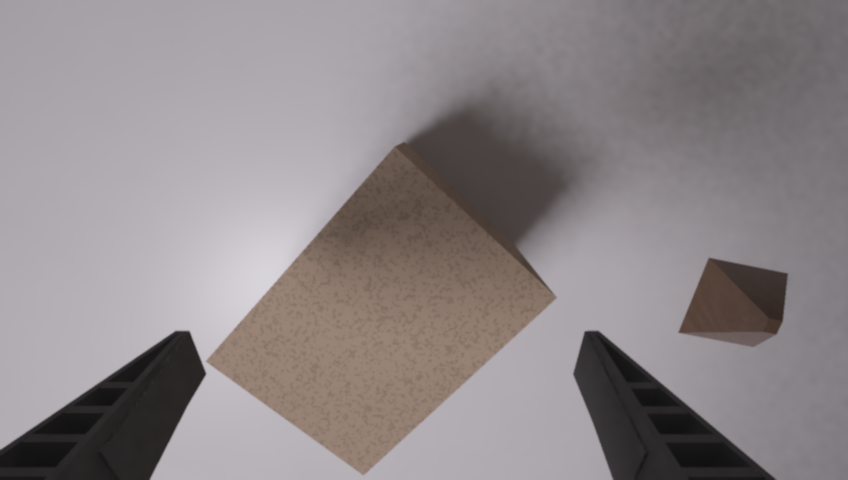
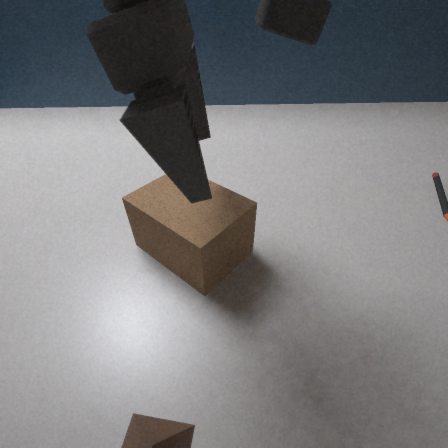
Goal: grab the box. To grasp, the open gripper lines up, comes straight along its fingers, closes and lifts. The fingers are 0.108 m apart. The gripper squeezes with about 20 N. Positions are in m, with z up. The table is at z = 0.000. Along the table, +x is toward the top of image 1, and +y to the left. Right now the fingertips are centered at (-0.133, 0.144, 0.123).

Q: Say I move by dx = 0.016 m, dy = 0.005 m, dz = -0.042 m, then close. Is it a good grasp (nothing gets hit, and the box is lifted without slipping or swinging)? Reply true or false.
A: false

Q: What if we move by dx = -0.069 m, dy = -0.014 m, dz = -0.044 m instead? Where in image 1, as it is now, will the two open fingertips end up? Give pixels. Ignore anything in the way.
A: (309, 439) and (556, 439)

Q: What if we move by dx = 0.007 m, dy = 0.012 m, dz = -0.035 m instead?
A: (216, 284) and (511, 284)

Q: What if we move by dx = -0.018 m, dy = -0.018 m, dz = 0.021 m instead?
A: (235, 466) and (677, 466)

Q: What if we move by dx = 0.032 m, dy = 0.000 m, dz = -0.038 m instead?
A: (243, 214) and (547, 214)

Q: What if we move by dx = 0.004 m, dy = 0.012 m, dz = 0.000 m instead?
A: (153, 341) and (535, 342)

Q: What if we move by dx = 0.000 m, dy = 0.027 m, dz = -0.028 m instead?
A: (165, 310) and (470, 310)
